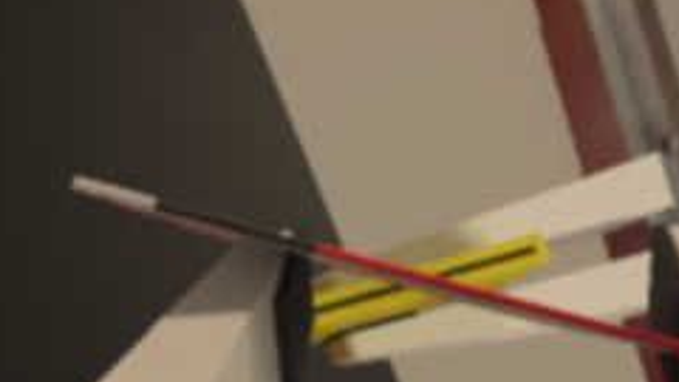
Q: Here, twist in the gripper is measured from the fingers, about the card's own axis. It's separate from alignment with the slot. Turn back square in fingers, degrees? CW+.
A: -16°
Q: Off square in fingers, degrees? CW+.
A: +16°
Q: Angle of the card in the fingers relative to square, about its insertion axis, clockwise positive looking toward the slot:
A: +16°
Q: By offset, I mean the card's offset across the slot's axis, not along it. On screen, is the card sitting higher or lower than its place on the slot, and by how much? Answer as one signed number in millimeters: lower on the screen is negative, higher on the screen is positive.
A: +1.2 mm
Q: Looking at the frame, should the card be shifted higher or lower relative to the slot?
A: Lower
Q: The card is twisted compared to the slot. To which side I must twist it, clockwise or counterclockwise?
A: Counterclockwise
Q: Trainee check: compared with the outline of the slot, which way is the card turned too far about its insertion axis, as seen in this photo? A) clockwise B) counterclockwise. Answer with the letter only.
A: A
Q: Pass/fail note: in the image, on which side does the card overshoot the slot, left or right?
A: Left
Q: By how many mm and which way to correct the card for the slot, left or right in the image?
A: 2.9 mm right
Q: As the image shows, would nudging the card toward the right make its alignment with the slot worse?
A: No
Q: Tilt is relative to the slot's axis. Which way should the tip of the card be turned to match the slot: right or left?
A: Left
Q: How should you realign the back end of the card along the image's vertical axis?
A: Tilt it up
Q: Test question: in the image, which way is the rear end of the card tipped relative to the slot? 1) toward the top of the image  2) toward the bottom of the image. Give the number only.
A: 2
